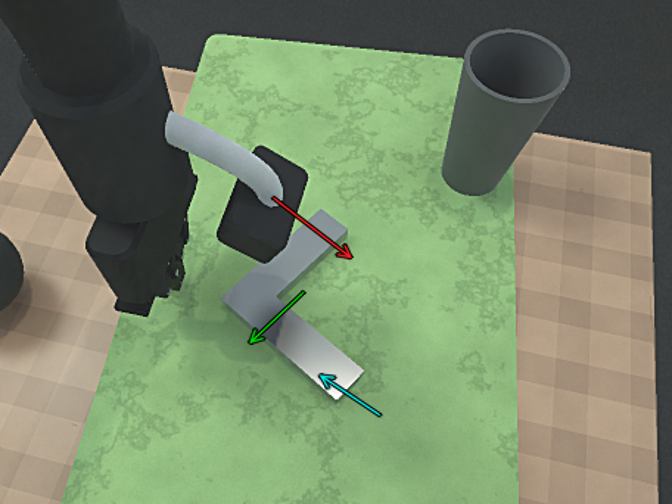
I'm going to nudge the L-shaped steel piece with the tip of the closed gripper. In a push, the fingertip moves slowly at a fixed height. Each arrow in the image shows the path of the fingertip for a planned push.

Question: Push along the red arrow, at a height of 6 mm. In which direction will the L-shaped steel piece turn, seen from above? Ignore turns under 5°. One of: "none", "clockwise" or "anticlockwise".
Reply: clockwise
